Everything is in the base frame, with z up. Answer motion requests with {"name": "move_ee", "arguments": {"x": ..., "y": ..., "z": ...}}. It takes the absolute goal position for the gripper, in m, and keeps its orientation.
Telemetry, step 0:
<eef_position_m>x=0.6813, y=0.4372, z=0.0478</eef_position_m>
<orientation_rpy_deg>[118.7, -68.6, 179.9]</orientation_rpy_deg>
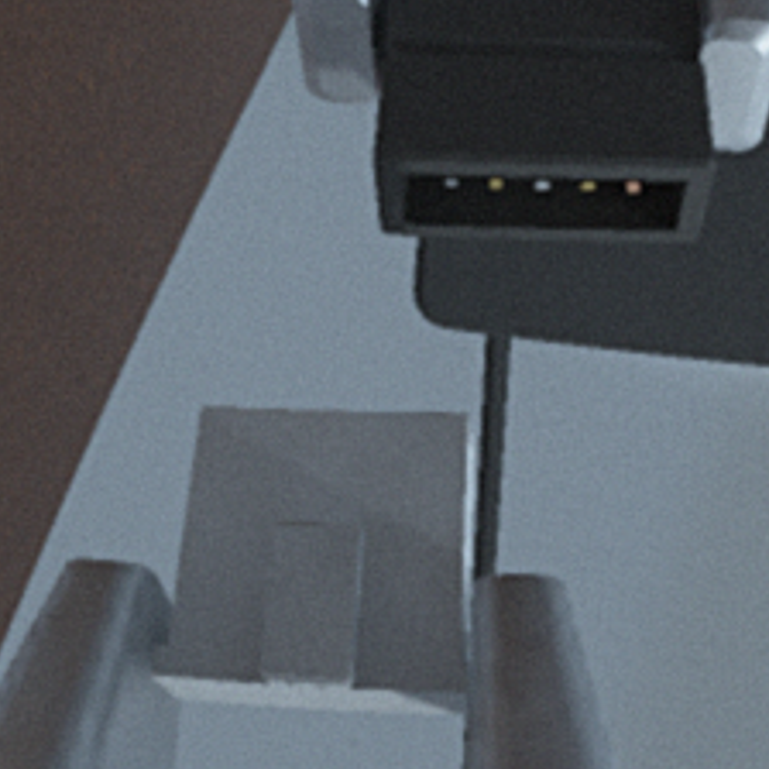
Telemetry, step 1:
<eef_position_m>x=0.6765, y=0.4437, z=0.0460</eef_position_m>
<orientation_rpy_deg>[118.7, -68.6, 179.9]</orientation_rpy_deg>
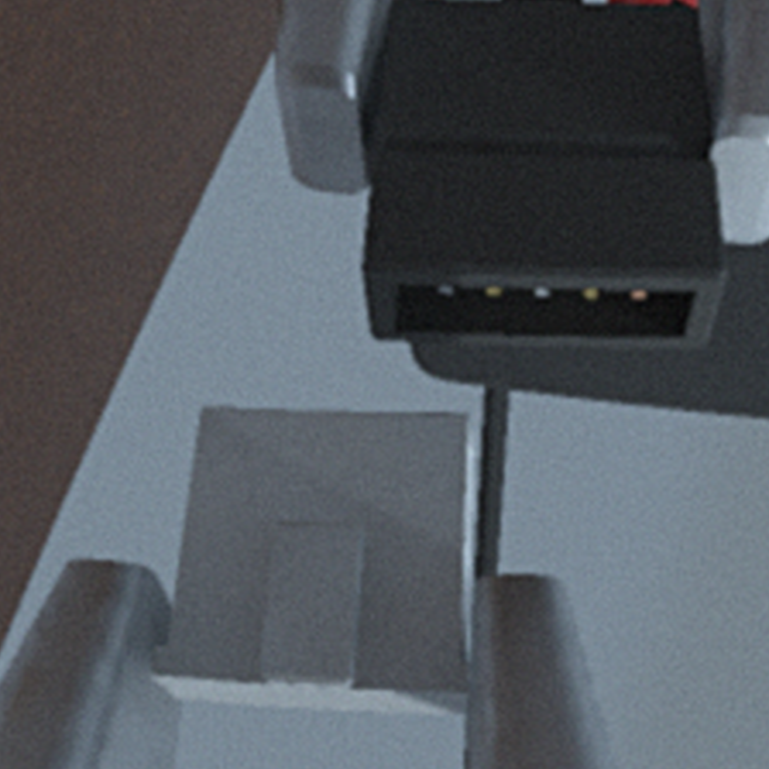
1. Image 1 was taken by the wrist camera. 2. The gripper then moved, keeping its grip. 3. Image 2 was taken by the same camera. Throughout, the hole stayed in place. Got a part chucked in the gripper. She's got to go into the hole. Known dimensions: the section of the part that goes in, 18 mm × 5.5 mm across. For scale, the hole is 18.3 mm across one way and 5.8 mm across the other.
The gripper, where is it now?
x=0.6765, y=0.4437, z=0.0460
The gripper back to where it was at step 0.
{"name": "move_ee", "arguments": {"x": 0.6813, "y": 0.4372, "z": 0.0478}}
